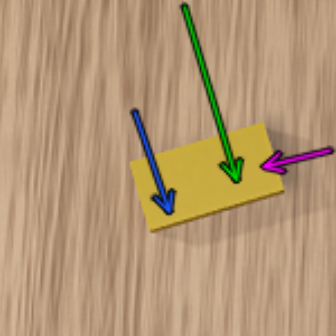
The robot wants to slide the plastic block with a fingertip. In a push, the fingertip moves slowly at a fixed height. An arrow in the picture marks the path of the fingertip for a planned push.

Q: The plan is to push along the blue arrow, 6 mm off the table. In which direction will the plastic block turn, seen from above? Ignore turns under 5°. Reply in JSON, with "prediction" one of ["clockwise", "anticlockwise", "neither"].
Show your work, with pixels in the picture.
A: The push goes from (134, 112) to (169, 211).
In the picture, it goes mostly down.
The center of mass is at (207, 177).
The push's line passes left of the center of mass.
Pushing down, left of the center of mass, turns it counterclockwise.
Answer: {"prediction": "anticlockwise"}
